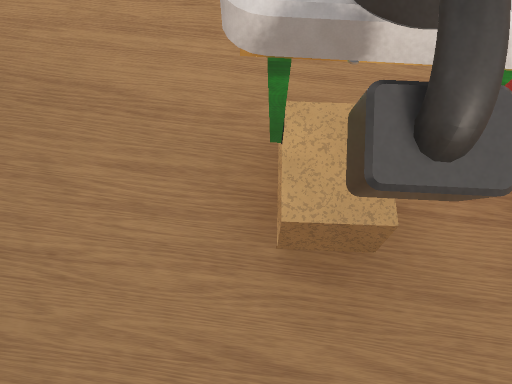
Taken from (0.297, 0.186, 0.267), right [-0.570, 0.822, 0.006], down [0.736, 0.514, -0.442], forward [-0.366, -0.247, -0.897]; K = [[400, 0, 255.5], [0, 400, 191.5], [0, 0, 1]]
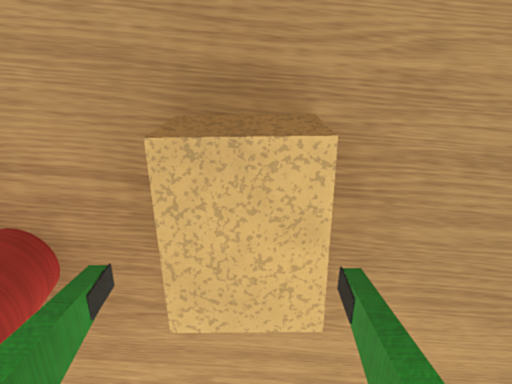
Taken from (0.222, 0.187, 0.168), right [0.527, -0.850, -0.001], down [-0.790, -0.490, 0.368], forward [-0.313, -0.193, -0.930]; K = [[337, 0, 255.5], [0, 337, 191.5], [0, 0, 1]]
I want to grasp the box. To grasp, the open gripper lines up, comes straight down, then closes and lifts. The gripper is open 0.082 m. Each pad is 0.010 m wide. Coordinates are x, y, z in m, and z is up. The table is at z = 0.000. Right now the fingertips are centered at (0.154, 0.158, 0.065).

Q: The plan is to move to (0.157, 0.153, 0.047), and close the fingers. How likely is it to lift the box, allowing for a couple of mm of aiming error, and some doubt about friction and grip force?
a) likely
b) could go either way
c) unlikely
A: a

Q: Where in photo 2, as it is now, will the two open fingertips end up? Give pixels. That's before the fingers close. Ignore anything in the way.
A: (144, 246) and (342, 249)

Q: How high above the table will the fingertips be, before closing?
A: 0.047 m

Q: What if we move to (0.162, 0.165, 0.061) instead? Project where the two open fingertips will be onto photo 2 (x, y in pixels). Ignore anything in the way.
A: (107, 242) and (333, 245)

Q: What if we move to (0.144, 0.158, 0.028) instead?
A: (136, 243) and (308, 245)

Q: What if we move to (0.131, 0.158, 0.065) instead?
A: (90, 316) and (303, 318)

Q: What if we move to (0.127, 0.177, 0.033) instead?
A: (79, 256) and (255, 258)
